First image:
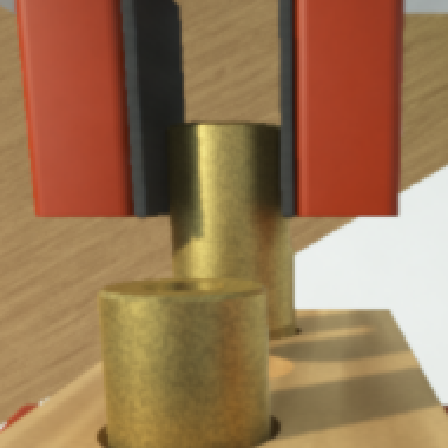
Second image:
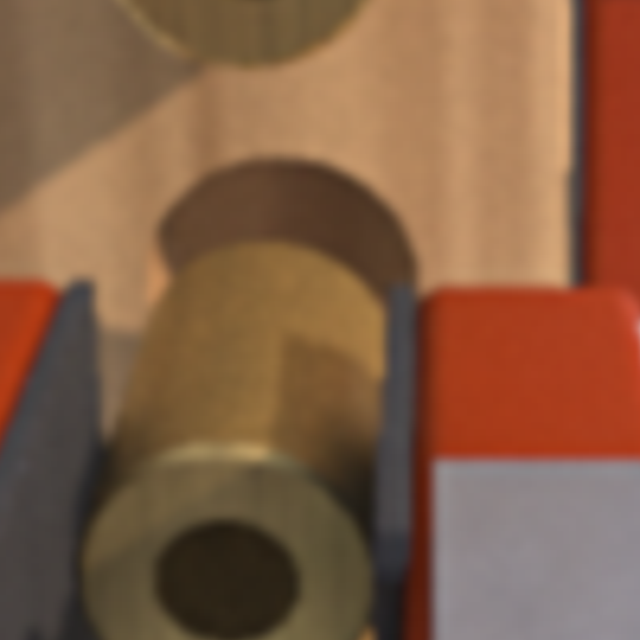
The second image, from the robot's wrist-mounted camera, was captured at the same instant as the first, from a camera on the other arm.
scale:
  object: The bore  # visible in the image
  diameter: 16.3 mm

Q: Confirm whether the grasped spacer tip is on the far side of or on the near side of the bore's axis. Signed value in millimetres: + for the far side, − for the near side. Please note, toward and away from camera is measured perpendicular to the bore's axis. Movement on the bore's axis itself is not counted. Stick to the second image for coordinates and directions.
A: 2.3

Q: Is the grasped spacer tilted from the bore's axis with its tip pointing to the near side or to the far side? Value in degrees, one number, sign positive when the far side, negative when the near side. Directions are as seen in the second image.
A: 0.0
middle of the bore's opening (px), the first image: (228, 367)
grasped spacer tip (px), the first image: (234, 322)
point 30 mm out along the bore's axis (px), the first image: (219, 108)
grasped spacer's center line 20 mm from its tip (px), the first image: (228, 154)
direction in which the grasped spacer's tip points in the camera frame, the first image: [0.00, 0.97, 0.24]
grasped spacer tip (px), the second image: (267, 356)
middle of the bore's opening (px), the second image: (282, 282)
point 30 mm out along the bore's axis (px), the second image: (234, 563)
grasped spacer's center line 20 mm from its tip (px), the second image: (233, 547)
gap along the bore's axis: 5.2 mm
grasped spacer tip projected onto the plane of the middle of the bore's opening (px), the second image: (274, 316)
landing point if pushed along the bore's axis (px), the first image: (235, 363)
